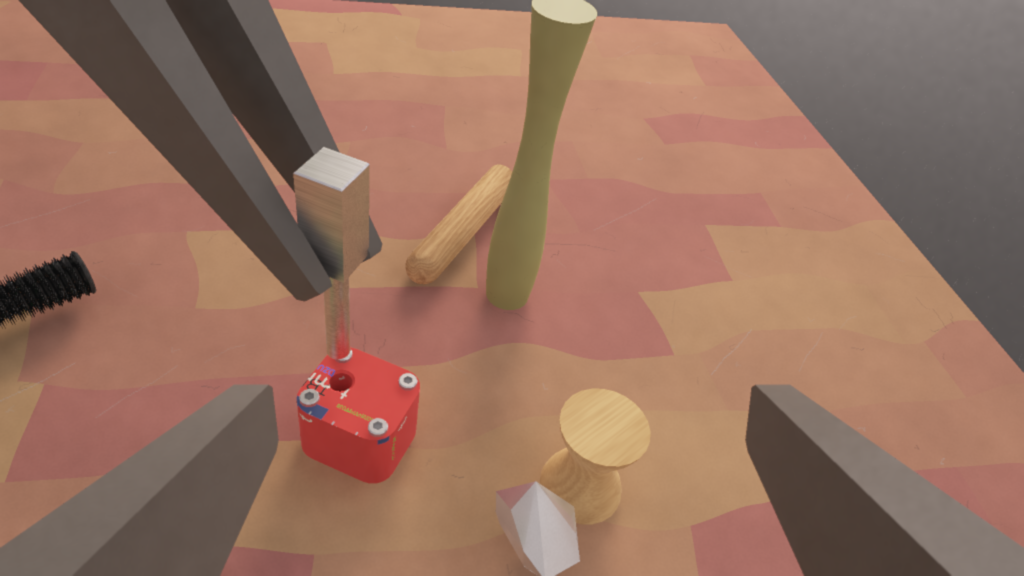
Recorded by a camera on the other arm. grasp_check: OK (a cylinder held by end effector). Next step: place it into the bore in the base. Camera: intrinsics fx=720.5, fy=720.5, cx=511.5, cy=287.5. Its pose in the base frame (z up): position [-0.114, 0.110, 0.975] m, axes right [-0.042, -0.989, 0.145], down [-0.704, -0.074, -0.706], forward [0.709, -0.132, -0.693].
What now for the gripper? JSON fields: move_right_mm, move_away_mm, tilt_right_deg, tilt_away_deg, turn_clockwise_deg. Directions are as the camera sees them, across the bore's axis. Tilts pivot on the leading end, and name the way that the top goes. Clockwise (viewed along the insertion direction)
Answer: {"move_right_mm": 0.4, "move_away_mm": -4.4, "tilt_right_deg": 0, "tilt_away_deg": 0, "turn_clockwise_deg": 0}
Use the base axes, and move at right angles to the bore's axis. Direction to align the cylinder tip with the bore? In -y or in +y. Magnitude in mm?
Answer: 1.1 mm -y
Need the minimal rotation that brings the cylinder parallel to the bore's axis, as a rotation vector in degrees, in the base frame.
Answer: [0, 0, 0]
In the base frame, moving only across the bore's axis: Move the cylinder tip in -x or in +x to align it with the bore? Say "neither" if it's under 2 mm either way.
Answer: -x
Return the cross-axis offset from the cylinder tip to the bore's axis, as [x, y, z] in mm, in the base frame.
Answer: [-4.3, -1.1, 0.0]
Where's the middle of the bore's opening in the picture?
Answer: (340, 380)
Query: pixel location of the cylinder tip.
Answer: (338, 351)
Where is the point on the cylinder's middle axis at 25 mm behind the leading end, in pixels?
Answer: (336, 303)
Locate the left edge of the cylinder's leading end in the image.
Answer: (328, 352)
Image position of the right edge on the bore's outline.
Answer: (352, 380)
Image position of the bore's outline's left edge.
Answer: (328, 381)
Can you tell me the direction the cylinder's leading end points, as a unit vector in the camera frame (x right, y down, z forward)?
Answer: [-0.14, 0.71, 0.69]
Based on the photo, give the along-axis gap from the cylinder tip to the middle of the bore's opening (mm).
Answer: 11.2
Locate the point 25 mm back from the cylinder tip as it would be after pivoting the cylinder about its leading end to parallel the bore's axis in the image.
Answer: (336, 303)
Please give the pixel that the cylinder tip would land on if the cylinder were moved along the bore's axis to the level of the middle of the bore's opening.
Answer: (339, 371)
